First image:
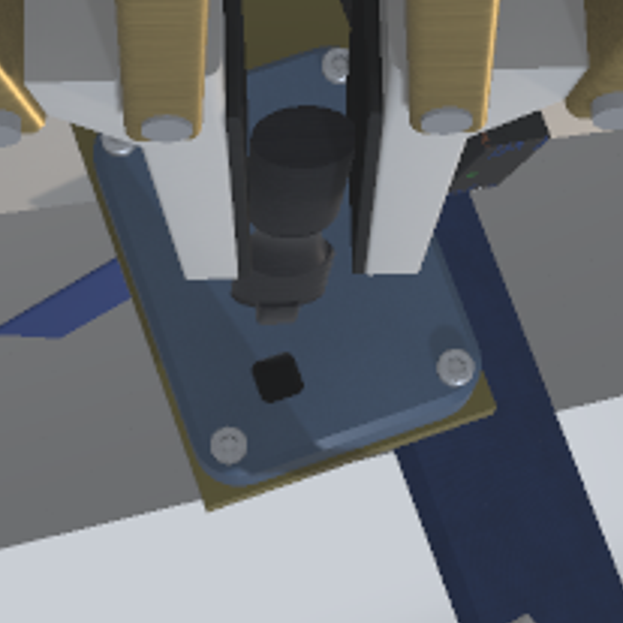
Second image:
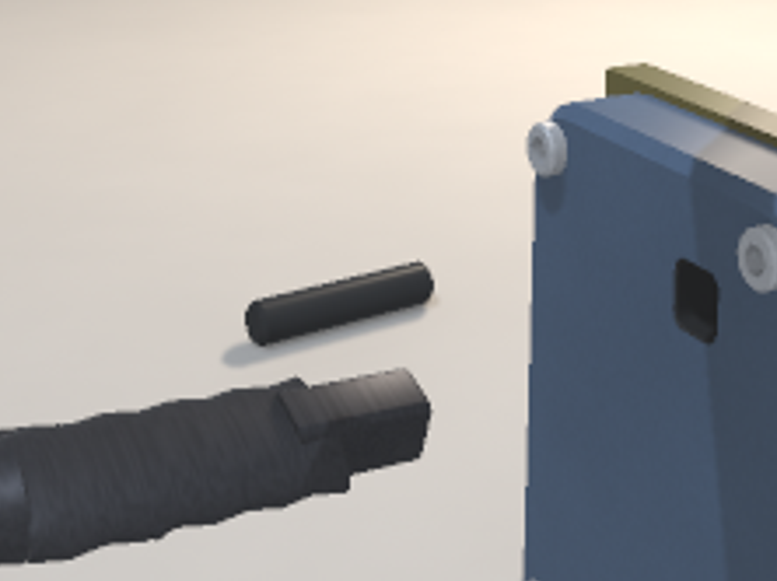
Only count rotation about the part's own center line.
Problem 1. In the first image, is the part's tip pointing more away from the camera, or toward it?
away
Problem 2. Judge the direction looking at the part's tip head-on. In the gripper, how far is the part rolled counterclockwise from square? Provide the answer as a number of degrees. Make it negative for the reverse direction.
-2.1
